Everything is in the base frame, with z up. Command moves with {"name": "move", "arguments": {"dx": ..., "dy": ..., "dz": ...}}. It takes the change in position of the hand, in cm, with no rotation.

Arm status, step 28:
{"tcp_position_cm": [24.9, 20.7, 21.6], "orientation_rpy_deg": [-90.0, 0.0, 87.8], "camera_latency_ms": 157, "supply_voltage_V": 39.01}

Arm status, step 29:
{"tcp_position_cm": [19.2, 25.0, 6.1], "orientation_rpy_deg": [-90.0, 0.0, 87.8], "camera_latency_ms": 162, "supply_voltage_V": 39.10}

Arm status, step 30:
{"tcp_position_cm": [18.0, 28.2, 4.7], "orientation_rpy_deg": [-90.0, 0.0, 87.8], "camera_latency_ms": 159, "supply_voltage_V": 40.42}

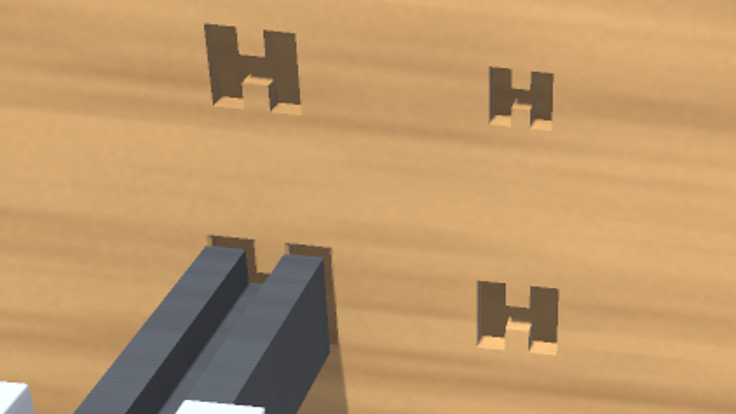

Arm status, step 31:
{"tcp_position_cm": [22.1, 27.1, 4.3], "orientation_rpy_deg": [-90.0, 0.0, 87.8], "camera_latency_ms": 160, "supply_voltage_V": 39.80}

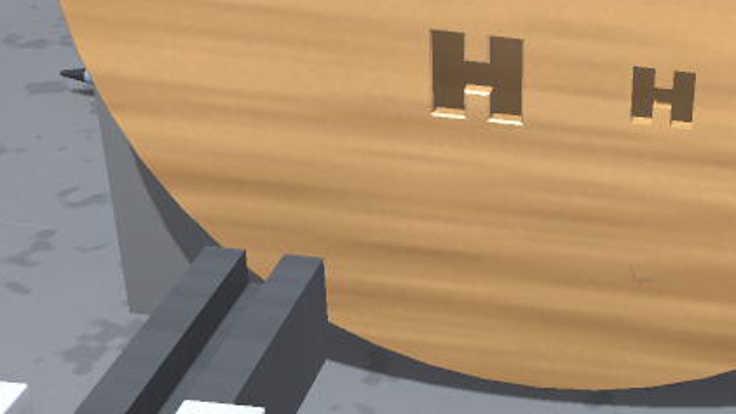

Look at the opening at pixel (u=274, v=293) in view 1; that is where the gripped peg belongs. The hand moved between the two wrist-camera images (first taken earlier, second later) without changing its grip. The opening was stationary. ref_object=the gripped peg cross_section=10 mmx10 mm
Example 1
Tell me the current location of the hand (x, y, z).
[22.1, 27.1, 4.3]
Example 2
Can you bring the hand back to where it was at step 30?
{"name": "move", "arguments": {"dx": -4.1, "dy": 1.1, "dz": 0.4}}
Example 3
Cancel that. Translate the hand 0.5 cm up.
{"name": "move", "arguments": {"dx": 0.0, "dy": 0.0, "dz": 0.5}}
